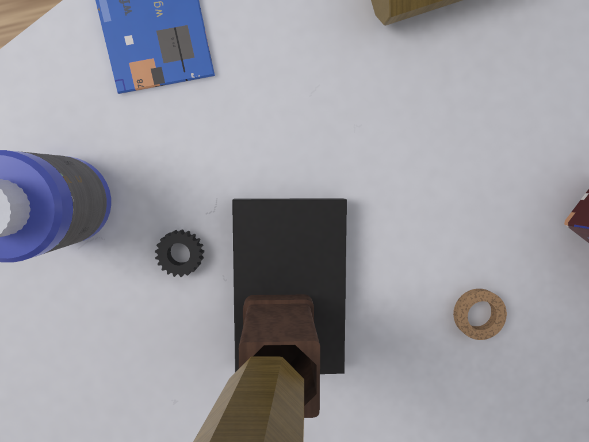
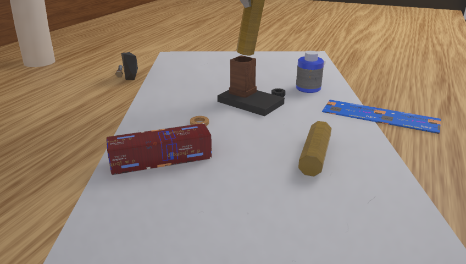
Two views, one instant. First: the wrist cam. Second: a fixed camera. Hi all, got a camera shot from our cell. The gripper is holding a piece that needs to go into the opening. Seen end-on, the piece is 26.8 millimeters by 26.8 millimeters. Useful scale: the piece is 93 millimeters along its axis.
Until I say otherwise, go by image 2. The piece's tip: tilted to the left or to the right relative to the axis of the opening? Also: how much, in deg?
10° left
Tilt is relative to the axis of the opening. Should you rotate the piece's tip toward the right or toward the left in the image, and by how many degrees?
Toward the right, 10°
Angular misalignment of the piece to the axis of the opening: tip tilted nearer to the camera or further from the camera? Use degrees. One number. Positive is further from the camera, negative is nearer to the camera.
2
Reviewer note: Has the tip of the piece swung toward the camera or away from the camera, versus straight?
The tip has swung 2° away from the camera.
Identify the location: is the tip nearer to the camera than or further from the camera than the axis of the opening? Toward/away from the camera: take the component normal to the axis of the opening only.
Further
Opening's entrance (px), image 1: (279, 380)
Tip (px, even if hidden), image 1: (266, 394)
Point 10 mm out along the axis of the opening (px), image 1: (279, 394)
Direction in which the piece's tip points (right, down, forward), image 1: [0.02, 0.05, 1.00]
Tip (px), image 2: (244, 52)
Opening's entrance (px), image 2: (243, 59)
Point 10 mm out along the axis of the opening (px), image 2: (243, 53)
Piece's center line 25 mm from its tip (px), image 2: (247, 37)
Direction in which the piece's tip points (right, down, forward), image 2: [-0.17, 0.85, 0.49]
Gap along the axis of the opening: 10 mm
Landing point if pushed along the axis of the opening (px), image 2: (244, 58)
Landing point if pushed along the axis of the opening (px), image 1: (267, 380)
